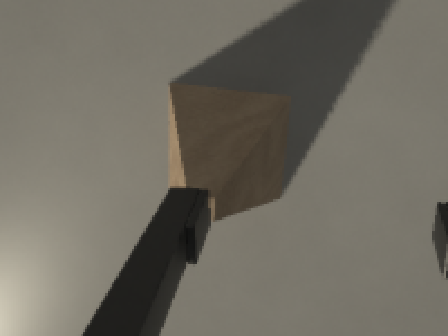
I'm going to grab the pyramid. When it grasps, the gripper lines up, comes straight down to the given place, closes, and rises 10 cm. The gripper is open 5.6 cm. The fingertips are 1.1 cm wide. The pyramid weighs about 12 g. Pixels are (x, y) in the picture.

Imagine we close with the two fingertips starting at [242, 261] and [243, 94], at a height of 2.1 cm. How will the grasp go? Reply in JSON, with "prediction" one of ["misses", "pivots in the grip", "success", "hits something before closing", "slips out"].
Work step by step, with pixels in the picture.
Way in: clear.
The fingers overlap it by 1.3 cm from their tips.
Width at the pads: 1.8 cm
Once gripped, the pads press on it about 25° from head-on.
Weight: about 12 g
Center of mass: [220, 159], 0.6 cm horizontally from the middle of where it's gripped
The pads can hold that.
Answer: {"prediction": "success"}
